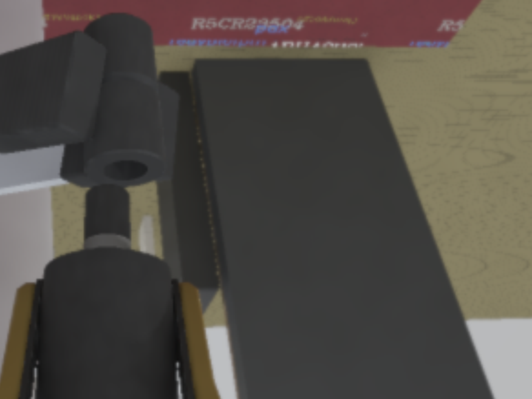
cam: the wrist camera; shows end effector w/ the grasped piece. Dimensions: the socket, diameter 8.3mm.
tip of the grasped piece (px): (107, 194)
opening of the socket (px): (125, 170)
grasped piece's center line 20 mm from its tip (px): (107, 315)
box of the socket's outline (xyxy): [102, 160, 147, 180]
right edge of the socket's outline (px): (147, 169)
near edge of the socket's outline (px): (125, 160)
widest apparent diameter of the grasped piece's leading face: 43 px
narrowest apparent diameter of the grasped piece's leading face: 20 px
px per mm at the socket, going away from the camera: 2.4
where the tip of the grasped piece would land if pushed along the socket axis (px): (106, 170)

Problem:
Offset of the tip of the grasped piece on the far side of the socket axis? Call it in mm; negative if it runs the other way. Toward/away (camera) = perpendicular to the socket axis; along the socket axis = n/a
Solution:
-0.6

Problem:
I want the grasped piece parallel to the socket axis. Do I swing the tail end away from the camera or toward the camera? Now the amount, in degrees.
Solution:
3° away

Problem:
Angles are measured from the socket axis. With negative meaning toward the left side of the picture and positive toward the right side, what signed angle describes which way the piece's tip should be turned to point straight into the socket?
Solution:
-2°
